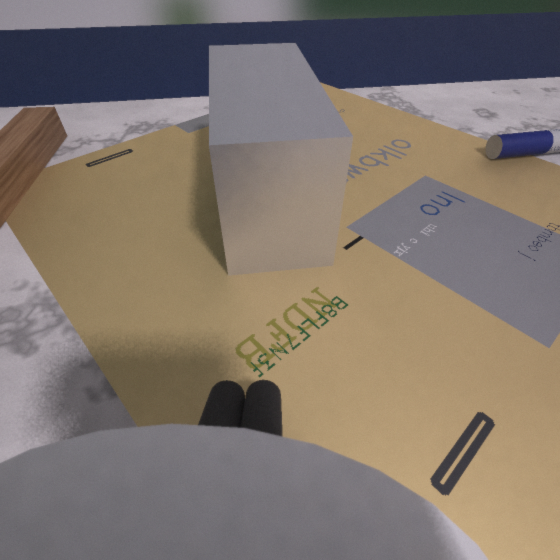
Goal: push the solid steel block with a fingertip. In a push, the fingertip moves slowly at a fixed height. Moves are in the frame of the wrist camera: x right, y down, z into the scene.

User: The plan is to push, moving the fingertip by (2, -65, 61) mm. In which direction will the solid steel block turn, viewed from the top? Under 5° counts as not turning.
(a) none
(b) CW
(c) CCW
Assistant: a

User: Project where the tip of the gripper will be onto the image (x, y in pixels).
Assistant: (262, 229)

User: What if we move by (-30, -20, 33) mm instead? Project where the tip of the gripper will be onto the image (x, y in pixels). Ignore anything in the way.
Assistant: (181, 326)
